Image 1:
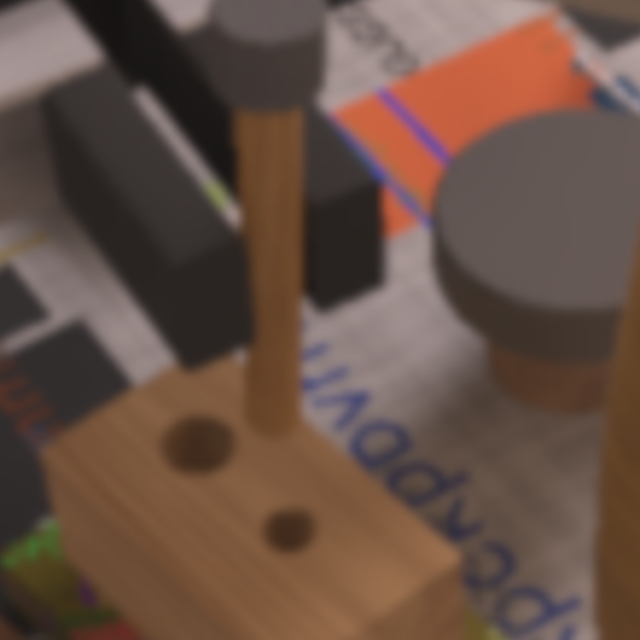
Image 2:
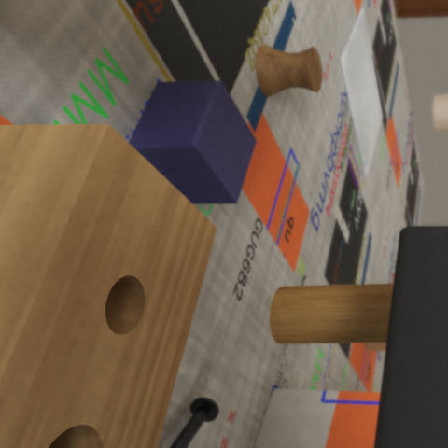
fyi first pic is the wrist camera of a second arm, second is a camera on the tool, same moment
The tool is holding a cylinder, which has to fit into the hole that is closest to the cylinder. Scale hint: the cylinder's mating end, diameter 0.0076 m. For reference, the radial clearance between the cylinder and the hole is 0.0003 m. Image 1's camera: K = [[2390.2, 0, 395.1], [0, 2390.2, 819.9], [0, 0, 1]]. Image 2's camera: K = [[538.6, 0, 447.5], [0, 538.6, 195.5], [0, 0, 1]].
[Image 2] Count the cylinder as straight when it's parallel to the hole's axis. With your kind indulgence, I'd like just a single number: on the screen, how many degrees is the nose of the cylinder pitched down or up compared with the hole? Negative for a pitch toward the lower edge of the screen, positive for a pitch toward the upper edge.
-2°
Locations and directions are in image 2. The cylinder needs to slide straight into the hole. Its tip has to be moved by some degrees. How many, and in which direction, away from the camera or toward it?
3 degrees, toward the camera.
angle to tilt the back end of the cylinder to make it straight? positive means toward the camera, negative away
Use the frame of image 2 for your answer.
-3°
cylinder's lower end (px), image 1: (273, 417)
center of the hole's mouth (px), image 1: (289, 530)
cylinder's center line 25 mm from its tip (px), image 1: (271, 276)
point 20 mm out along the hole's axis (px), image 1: (279, 434)
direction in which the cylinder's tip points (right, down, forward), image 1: [-0.03, 0.56, 0.83]
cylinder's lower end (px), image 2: (282, 314)
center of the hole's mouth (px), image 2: (126, 304)
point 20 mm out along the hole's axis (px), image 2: (265, 307)
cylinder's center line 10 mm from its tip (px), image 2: (354, 313)
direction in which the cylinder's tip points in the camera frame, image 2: [-0.99, 0.05, 0.13]
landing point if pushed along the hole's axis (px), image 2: (123, 311)
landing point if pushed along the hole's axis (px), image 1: (285, 526)
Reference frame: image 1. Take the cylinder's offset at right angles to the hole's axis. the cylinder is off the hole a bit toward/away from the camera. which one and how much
away, 1 mm
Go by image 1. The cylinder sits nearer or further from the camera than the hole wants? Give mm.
Further, 1 mm.
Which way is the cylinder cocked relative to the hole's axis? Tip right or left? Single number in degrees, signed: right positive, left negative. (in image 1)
-4
